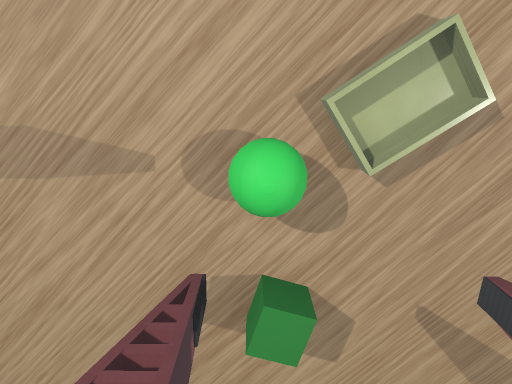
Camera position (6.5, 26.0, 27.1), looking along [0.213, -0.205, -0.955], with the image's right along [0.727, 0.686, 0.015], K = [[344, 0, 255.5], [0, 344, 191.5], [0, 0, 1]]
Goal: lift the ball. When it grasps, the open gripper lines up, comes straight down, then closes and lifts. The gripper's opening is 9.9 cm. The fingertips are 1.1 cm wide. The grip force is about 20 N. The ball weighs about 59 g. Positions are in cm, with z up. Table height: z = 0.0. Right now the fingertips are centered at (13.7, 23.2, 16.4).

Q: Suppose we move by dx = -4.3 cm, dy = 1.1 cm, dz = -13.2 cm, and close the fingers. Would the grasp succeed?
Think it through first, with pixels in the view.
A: Open fingertips: (192, 132) and (335, 134)
Their height above the table: 3.1 cm
Way in: clear.
The fingers overlap it by 0.8 cm from their tips.
They only catch its edge, so the first finger pushes it aside.
Answer: No.

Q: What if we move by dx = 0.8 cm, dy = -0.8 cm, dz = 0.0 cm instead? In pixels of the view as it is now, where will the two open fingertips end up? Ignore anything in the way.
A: (209, 313) and (475, 315)

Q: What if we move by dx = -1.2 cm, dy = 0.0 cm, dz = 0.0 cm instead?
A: (179, 267) and (459, 269)

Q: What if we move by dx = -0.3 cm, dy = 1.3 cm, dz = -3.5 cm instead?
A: (229, 220) and (450, 223)

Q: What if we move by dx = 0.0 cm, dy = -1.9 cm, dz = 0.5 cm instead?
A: (169, 329) and (445, 331)
